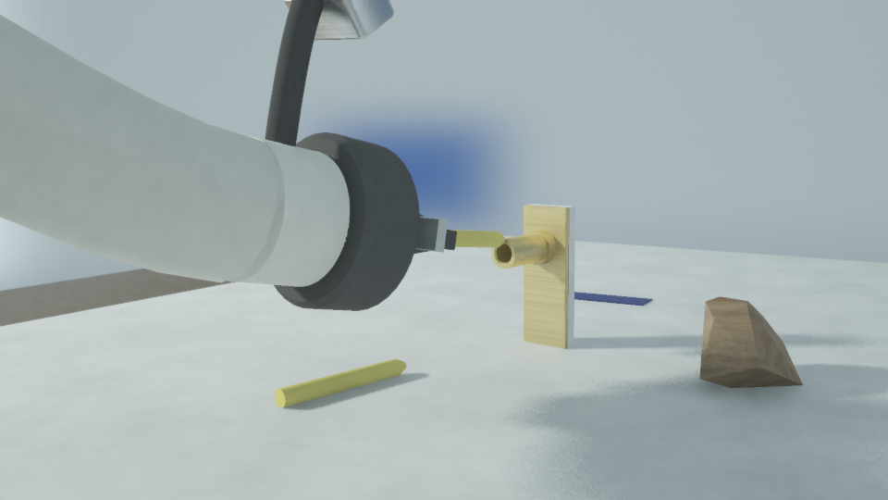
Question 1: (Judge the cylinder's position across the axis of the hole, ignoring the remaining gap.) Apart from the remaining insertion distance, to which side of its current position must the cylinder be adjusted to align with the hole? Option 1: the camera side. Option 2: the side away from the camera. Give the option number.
2

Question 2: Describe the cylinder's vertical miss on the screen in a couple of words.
Too far up

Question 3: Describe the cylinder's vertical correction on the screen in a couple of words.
Move it down

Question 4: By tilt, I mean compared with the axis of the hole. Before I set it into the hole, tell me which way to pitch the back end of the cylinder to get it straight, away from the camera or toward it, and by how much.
Away from the camera by 3°

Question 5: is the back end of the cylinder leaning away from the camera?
no

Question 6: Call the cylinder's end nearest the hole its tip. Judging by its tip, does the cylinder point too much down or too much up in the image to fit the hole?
down

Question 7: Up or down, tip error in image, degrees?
Down 6°
